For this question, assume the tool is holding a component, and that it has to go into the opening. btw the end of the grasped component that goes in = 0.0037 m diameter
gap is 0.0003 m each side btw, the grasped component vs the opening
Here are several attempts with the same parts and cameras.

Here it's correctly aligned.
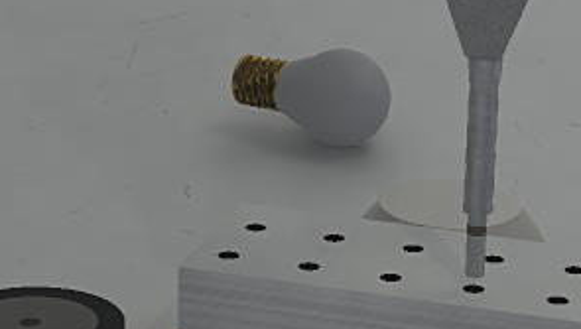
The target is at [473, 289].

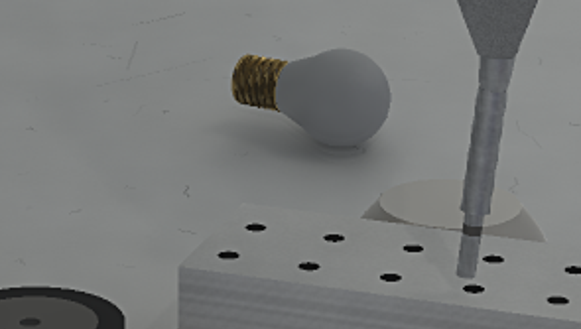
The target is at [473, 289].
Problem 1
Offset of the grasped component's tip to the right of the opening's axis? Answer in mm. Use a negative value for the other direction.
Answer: -1.7

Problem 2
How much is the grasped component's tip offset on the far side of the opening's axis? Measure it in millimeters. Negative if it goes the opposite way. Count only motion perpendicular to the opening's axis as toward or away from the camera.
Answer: -1.9

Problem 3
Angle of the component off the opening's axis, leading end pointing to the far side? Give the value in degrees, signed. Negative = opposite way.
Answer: -2

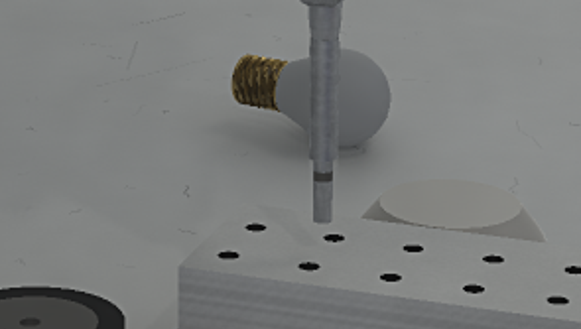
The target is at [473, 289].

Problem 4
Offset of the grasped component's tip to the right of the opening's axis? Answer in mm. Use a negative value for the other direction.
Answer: -29.6

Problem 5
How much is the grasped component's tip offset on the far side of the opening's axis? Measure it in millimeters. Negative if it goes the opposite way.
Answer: 13.6

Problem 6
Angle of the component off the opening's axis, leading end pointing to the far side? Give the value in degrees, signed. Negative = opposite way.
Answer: -1

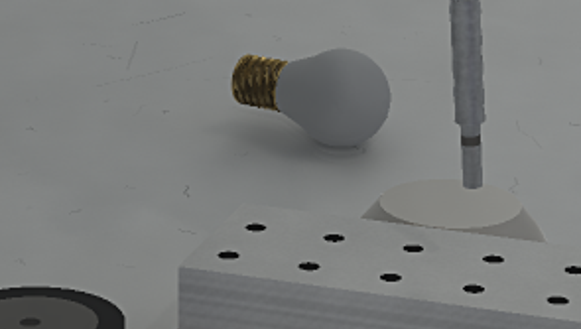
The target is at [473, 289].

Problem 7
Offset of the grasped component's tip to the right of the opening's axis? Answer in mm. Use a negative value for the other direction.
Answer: -1.1

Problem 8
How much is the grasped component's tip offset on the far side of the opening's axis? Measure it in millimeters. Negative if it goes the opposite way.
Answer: 0.1

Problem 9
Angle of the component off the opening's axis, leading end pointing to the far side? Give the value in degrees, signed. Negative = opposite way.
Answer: 3

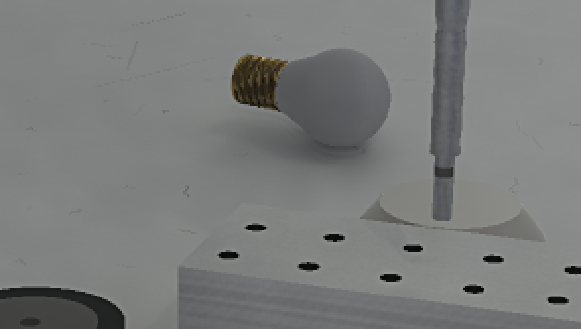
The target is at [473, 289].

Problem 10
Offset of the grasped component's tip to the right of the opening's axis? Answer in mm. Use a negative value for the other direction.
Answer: -6.7

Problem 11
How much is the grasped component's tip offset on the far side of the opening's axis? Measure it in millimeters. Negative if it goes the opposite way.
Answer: 0.4

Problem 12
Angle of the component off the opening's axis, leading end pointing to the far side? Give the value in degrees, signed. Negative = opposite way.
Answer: 0

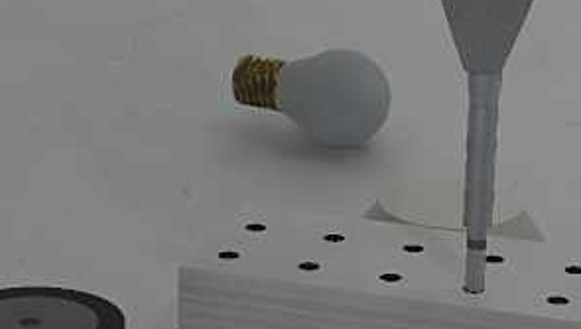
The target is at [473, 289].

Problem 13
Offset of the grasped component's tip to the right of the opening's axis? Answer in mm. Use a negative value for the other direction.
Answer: 0.1

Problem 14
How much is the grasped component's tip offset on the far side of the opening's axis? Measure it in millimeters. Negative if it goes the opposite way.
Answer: 0.0

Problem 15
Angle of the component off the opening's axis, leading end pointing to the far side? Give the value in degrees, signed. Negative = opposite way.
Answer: 0
